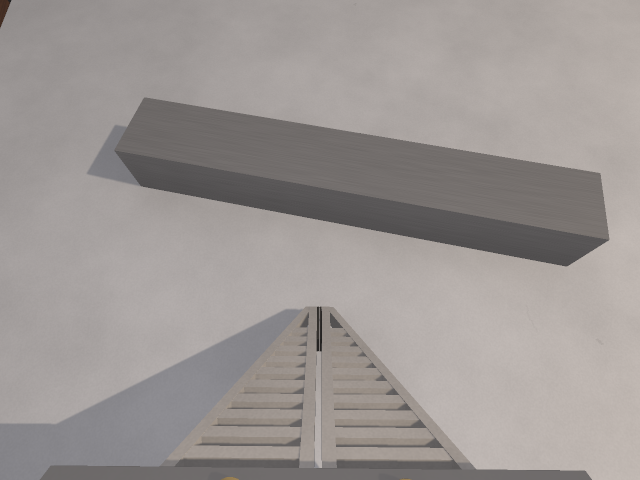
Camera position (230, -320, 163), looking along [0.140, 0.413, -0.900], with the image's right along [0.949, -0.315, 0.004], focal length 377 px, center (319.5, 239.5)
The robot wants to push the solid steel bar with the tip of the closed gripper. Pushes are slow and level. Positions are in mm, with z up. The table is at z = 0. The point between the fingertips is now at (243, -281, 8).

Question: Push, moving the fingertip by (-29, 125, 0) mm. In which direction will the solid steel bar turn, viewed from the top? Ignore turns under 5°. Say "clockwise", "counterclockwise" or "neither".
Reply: clockwise

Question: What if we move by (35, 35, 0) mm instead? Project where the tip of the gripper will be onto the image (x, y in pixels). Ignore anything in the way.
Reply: (367, 219)

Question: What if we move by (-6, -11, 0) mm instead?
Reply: (314, 342)

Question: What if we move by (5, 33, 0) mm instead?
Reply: (306, 241)

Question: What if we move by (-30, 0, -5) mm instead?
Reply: (251, 338)

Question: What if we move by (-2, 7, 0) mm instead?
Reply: (308, 298)
